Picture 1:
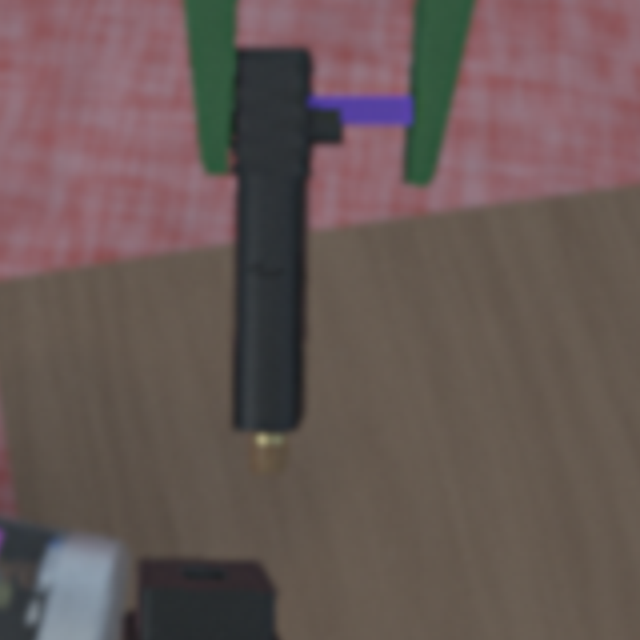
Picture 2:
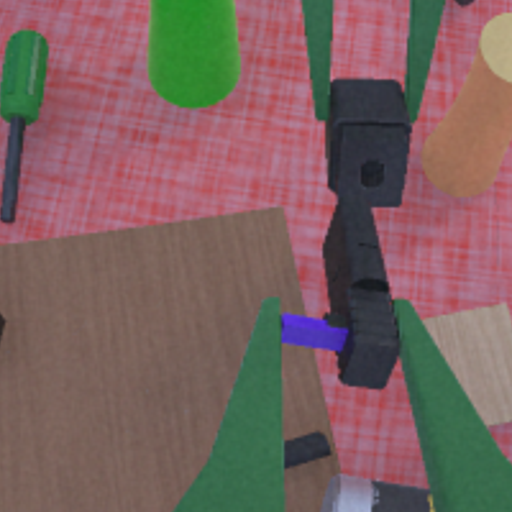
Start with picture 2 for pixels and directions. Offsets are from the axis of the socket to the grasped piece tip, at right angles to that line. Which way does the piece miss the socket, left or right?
left

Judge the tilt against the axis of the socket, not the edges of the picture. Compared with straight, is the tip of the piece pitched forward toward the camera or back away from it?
The tip is pitched back away from the camera.

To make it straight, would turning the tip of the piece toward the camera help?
Yes

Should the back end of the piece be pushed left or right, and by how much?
Left, 2°

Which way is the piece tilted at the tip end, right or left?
Left

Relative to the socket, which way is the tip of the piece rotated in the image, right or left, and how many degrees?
Left, 2 degrees

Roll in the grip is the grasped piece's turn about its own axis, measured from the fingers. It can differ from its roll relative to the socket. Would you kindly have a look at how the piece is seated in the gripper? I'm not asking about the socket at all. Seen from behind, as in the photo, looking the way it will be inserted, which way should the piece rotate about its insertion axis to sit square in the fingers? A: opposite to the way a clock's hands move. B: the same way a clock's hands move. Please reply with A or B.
A

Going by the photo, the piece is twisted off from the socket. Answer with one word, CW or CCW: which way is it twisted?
CW

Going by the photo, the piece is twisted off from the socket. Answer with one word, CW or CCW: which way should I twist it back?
CCW

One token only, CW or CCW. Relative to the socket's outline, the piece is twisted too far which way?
CW
